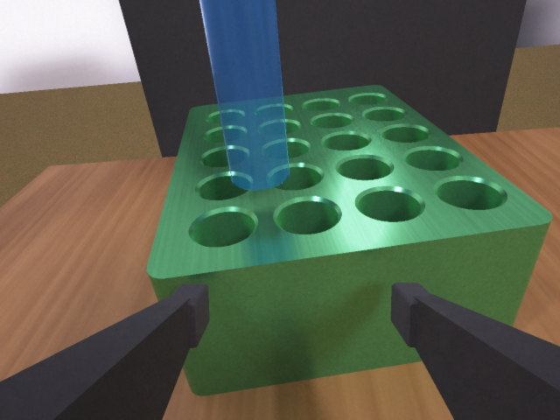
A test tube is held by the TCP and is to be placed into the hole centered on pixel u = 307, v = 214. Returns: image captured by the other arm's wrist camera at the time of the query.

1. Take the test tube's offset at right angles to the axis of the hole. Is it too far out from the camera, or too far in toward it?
Too far out from the camera, 11.8 mm.

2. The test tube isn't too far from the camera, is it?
Yes, it is.

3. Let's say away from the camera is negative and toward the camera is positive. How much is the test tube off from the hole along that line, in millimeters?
-11.8 mm

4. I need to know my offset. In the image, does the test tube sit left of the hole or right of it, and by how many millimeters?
Left of it, 15.8 mm

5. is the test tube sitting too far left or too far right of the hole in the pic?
too far left
